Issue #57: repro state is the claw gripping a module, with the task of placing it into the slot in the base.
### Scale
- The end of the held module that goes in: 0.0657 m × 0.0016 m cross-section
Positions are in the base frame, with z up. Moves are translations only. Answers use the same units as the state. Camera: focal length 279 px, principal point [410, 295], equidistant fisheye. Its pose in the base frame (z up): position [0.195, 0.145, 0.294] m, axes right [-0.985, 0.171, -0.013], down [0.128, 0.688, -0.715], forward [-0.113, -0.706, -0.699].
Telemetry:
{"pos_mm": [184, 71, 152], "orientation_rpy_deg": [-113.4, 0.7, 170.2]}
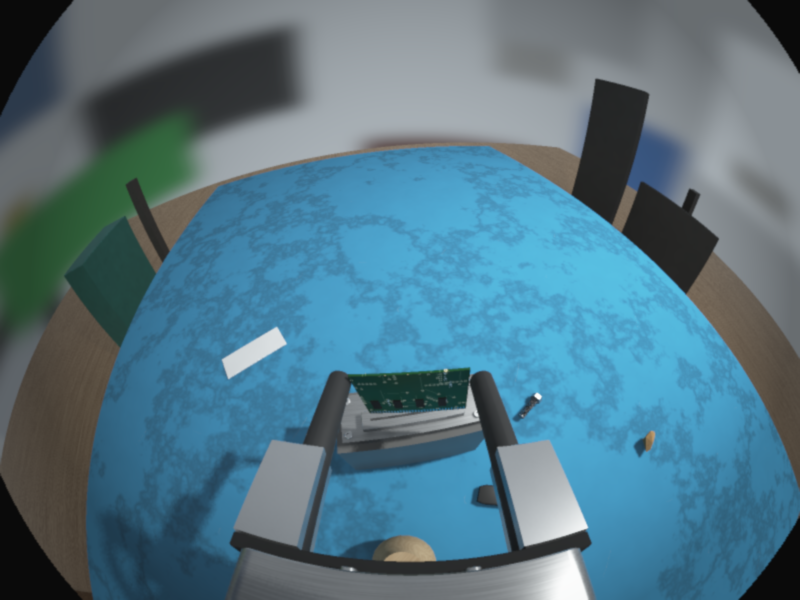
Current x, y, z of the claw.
[184, 71, 152]
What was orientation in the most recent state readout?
[-113.4, 0.7, 170.2]
